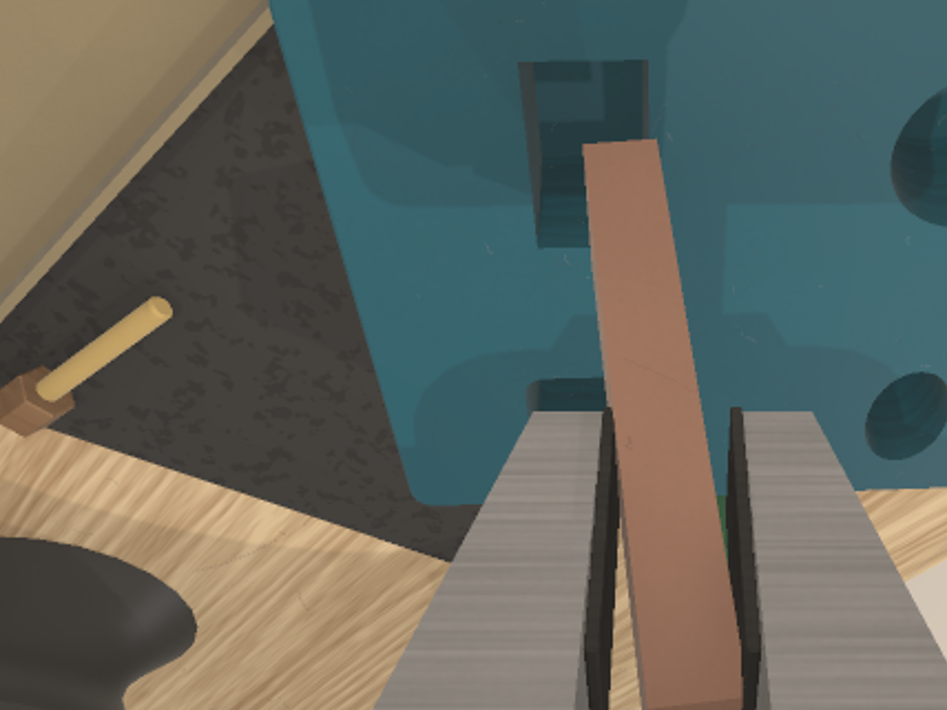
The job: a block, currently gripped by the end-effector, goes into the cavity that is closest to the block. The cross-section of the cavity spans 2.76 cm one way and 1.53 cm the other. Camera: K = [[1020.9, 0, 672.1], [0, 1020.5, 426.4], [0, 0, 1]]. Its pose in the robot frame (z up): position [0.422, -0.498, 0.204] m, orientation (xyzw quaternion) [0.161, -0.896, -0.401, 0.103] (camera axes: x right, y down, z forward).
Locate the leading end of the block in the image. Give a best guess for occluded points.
[621, 199]
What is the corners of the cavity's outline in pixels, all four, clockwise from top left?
[517, 61], [648, 59], [649, 245], [537, 248]
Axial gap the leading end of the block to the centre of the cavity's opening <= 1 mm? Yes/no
no
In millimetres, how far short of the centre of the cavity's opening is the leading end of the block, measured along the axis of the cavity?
9 mm
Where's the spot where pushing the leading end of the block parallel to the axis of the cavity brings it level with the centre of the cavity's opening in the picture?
[619, 157]
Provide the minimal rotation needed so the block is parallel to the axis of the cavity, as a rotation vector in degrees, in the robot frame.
[9, 8, 0]
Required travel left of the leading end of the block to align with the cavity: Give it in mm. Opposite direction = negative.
4
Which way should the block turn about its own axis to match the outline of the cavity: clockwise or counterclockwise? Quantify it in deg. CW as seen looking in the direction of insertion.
1° clockwise
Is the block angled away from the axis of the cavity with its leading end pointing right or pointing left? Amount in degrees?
4° left
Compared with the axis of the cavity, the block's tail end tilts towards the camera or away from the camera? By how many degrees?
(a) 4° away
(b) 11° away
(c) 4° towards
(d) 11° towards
b
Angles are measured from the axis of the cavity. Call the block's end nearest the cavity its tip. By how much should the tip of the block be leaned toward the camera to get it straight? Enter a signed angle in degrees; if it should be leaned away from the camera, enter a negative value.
-11°
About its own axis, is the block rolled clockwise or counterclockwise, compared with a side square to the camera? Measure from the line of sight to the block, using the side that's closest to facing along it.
clockwise
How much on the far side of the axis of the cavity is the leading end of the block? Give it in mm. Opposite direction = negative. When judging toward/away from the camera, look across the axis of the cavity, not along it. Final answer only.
-1
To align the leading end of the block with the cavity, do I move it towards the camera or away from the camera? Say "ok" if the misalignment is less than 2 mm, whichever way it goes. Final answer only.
ok
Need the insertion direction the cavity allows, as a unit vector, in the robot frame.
[0.00, 0.00, -1.00]
